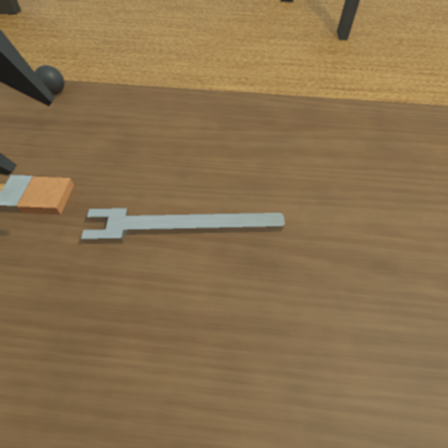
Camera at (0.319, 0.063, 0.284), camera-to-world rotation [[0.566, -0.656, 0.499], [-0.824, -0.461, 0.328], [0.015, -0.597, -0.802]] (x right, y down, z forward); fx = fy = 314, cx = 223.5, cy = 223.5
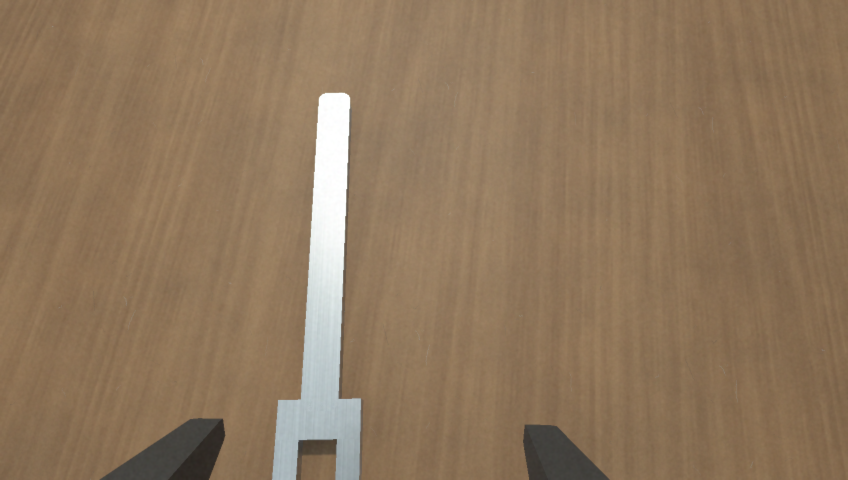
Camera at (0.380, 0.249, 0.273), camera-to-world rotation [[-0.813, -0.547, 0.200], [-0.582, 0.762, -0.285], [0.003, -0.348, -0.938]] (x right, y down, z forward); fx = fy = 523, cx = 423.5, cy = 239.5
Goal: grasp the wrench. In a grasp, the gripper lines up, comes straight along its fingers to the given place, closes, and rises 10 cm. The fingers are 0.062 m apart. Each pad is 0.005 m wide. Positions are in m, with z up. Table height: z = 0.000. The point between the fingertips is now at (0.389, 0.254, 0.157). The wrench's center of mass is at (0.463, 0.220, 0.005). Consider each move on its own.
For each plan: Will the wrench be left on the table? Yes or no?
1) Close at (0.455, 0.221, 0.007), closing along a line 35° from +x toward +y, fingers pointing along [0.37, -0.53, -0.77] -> No
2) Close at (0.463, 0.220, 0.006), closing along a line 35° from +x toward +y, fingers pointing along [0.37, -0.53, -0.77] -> No
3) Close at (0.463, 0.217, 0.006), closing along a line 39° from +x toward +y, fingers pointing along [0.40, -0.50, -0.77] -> No
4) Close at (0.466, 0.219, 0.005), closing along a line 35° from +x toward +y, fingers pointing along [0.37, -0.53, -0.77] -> No
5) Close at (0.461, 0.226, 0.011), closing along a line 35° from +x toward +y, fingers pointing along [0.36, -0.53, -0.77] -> Yes
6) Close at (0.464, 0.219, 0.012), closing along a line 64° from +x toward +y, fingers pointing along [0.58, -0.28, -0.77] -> Yes
